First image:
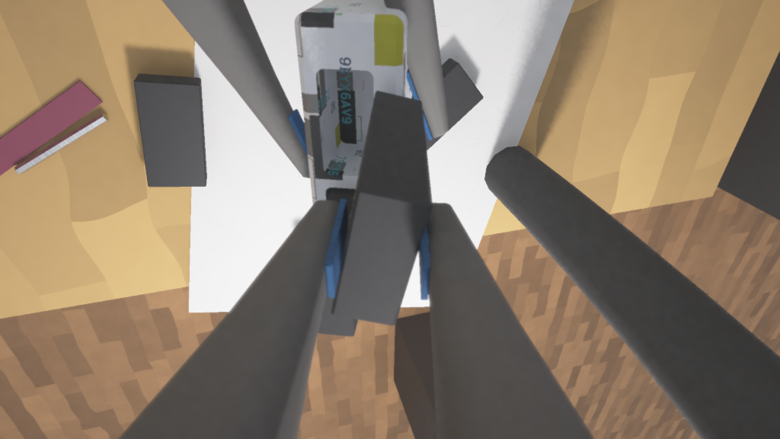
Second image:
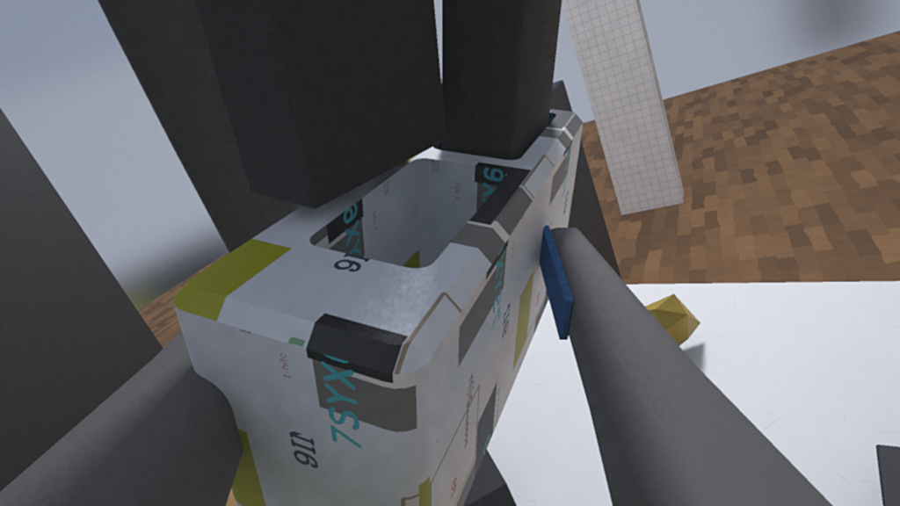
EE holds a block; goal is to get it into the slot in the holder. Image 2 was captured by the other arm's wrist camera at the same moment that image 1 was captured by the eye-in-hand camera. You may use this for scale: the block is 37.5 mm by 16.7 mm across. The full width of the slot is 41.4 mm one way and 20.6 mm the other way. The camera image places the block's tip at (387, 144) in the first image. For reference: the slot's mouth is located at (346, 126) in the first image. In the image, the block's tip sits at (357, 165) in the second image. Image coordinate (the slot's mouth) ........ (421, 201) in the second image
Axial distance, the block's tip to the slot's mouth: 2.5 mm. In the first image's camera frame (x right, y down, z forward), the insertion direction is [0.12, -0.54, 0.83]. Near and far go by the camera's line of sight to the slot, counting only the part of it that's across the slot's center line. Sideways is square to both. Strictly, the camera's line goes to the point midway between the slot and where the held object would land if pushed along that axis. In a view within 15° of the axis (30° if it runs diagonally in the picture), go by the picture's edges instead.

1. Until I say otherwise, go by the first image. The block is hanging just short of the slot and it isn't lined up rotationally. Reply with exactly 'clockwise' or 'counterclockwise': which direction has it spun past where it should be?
clockwise
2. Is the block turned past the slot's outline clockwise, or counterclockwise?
clockwise
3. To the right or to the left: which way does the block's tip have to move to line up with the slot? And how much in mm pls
16 mm left
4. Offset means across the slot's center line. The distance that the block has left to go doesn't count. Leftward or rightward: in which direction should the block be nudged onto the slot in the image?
Leftward
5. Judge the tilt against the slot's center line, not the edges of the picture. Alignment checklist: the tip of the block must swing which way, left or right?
right
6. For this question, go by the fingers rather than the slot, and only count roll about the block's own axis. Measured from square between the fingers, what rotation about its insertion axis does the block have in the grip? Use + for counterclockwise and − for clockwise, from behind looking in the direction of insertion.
-12°
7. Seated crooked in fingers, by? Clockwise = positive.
+12°
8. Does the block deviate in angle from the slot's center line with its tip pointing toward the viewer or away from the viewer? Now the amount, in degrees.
3 deg away
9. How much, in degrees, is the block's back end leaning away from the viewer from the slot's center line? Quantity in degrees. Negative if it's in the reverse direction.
-3
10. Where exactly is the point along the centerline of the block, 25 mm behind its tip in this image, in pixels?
(385, 173)
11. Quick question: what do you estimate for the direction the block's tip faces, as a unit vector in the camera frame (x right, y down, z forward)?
[0.03, -0.52, 0.85]
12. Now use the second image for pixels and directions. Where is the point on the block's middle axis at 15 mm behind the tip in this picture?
(343, 85)
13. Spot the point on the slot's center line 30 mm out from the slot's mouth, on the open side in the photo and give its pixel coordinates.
(418, 16)
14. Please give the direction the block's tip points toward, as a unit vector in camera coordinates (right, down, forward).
[0.08, 0.87, 0.49]
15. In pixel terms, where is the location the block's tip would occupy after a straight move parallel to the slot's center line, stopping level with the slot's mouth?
(358, 178)
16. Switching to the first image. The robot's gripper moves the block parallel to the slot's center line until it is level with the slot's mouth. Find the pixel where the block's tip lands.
(388, 141)
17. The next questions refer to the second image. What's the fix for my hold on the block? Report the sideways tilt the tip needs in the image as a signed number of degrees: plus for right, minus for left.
-5°
